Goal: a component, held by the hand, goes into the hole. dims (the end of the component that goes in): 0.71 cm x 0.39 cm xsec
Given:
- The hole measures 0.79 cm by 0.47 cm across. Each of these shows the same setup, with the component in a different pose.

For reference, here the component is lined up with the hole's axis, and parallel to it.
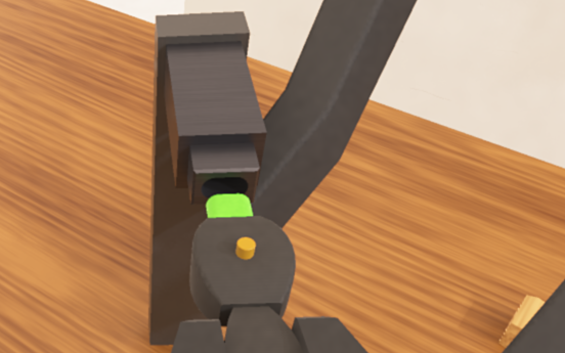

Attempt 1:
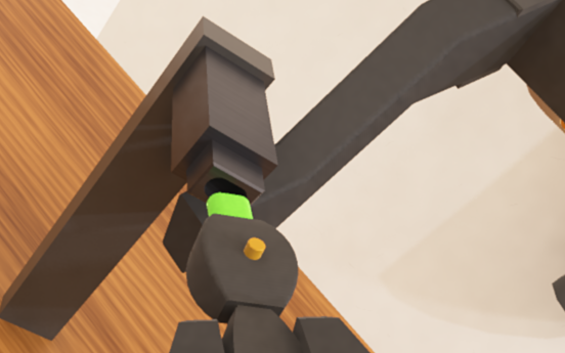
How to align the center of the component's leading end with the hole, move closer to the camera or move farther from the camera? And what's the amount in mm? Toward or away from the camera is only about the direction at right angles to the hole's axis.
farther, 1.6 mm
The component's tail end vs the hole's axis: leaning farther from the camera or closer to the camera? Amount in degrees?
farther, 5°
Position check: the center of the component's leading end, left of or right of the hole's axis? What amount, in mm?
right, 0.2 mm
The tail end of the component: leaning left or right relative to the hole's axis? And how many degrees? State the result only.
right, 5°
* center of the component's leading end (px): [227, 202]
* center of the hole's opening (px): [225, 192]
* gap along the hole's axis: 4.9 mm
